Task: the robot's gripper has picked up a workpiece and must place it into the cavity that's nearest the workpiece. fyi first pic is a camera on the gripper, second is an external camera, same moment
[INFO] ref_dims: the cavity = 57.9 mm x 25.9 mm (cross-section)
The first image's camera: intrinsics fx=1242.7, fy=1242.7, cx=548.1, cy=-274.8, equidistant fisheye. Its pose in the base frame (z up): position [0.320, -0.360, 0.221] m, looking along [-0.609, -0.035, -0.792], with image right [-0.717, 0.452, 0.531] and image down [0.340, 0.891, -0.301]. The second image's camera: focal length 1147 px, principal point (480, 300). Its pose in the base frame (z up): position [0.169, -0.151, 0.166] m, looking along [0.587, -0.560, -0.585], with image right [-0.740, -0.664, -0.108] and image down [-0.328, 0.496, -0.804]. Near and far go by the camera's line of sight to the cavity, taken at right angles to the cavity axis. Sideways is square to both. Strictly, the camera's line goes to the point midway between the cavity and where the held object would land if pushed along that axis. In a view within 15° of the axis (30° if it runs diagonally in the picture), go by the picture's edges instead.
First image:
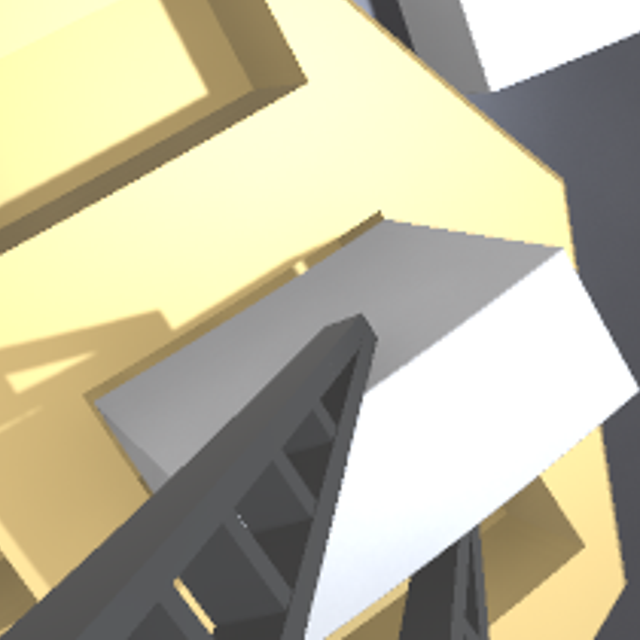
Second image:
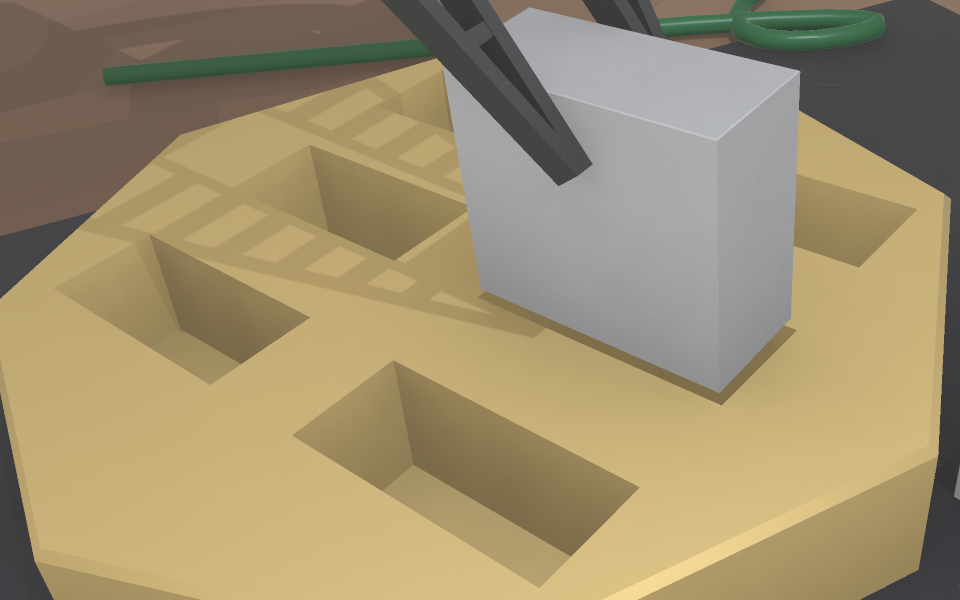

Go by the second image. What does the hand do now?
Tilt the workpiece's back end 2.1° away from the camera, pivoting on its leading end. Then slide it straight in.
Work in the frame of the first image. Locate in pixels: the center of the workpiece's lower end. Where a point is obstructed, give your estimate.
(282, 371)
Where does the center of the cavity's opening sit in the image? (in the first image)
(277, 368)
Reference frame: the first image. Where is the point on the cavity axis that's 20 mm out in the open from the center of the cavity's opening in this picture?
(324, 389)
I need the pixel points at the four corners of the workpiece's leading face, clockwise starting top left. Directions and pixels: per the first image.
(93, 401), (385, 218), (452, 337), (175, 525)
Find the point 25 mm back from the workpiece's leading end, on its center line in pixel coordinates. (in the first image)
(348, 405)
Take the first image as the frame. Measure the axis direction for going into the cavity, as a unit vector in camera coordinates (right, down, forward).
[-0.53, 0.30, 0.79]
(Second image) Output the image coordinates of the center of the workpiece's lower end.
(628, 303)
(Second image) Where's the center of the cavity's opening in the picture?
(630, 313)
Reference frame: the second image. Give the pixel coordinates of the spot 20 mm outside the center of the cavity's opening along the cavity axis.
(626, 227)
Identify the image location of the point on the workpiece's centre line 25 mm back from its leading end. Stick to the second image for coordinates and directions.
(621, 196)
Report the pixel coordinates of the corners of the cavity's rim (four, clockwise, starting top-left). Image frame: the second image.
(477, 297), (556, 238), (796, 330), (721, 405)
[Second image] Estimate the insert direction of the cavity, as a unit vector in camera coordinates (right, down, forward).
[0.11, 0.80, 0.58]
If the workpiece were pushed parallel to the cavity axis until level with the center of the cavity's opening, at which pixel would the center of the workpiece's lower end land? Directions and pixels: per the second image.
(629, 313)
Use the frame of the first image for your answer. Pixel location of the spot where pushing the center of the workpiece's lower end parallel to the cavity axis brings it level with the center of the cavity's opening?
(277, 369)
